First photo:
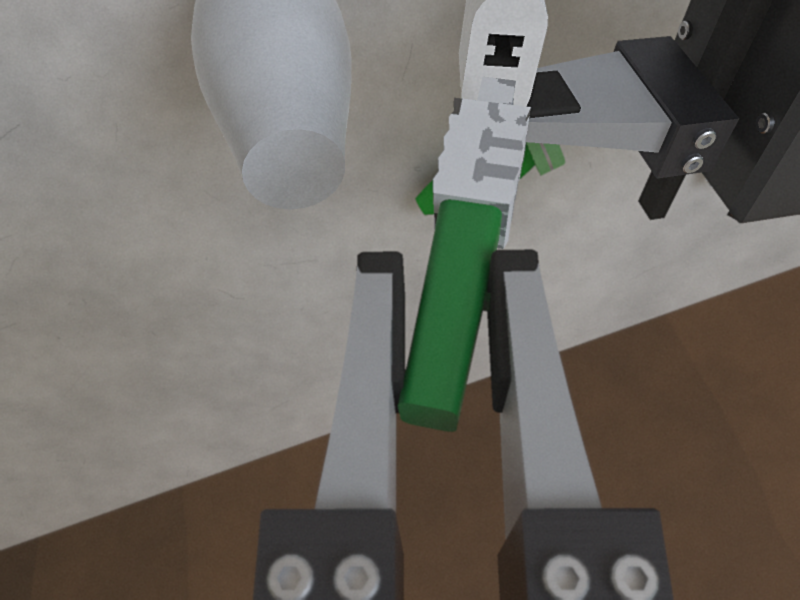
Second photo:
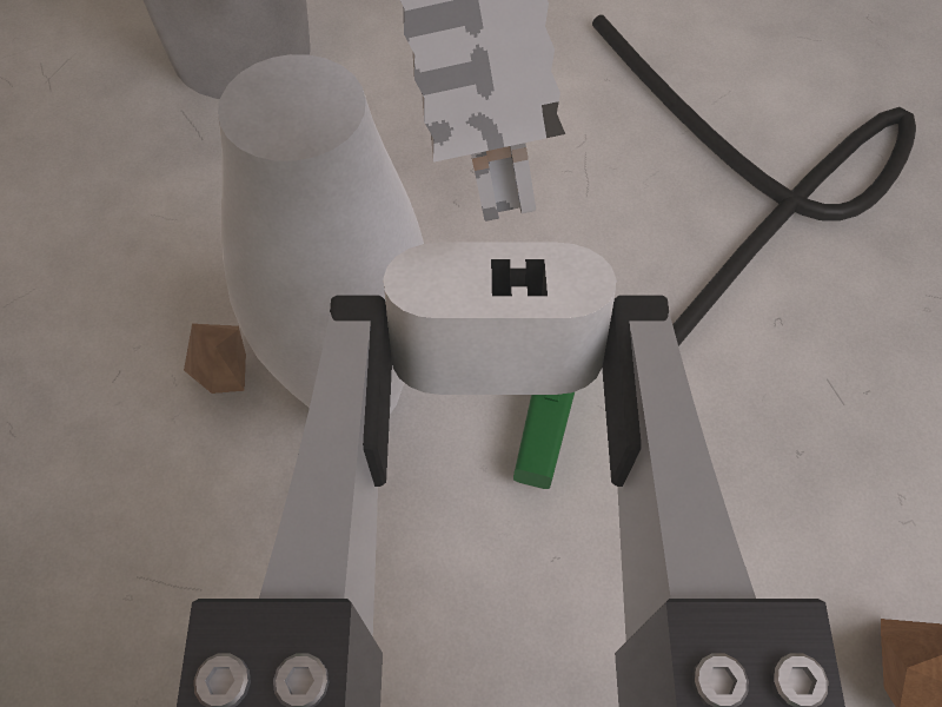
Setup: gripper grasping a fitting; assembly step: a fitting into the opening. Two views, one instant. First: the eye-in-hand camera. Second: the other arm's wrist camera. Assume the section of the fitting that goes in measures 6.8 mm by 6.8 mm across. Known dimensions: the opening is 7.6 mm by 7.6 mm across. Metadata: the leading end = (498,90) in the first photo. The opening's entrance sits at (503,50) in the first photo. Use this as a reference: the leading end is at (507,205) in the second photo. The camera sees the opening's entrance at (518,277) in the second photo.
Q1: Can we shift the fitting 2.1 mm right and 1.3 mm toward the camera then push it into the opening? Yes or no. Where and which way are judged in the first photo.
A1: No. Tilt the fitting's tail end 14° right and 7° toward the camera, pivoting on its leading end. Roll it 5° clockwise, as seen from its tail end. Then make that move, and push it straight in.
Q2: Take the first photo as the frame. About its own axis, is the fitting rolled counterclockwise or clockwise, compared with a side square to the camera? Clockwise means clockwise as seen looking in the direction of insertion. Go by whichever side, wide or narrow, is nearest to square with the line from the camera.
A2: counterclockwise
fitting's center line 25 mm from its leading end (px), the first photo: (477,186)
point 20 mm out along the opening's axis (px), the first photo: (511,109)
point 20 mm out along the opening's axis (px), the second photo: (525,156)
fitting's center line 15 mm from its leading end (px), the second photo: (487,94)
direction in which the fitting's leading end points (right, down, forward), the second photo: [0.19, 0.79, 0.58]
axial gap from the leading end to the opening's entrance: 11.3 mm
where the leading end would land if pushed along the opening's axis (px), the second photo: (505,269)
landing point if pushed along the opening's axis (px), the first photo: (494,58)
